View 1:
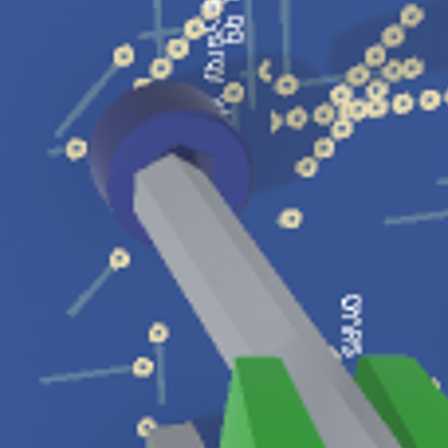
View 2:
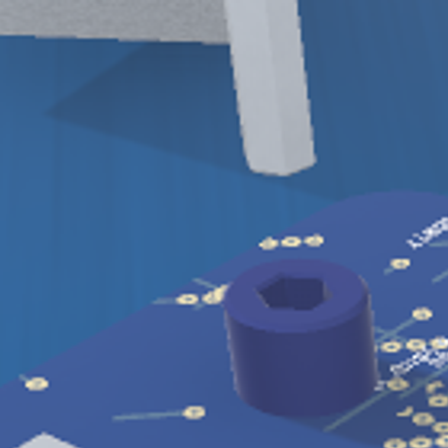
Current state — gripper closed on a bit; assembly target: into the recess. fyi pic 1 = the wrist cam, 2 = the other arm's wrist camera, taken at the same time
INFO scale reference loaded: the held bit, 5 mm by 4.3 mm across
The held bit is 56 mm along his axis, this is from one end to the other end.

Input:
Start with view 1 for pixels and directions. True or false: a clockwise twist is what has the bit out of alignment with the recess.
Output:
True
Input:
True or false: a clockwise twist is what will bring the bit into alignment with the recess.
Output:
False
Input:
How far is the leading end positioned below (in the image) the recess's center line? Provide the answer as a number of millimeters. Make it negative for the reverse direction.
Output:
-2.2
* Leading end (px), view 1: (167, 189)
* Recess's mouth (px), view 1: (181, 182)
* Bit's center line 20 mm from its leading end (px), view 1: (245, 307)
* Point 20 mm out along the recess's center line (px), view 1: (257, 292)
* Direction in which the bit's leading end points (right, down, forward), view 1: [-0.05, -0.41, 0.91]
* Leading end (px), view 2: (280, 162)
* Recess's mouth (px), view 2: (295, 290)
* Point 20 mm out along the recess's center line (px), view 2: (259, 2)
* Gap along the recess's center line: 7.6 mm
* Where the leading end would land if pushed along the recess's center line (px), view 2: (293, 265)
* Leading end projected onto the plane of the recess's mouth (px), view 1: (142, 151)
